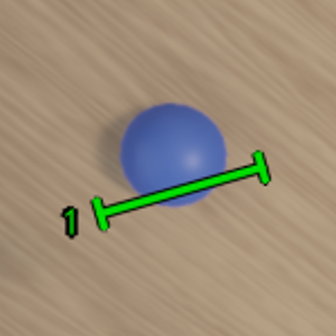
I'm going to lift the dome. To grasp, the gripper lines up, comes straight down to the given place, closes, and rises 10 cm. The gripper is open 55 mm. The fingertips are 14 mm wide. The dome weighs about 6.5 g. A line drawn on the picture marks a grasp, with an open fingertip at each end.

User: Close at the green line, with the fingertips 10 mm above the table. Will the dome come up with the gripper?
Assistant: No.
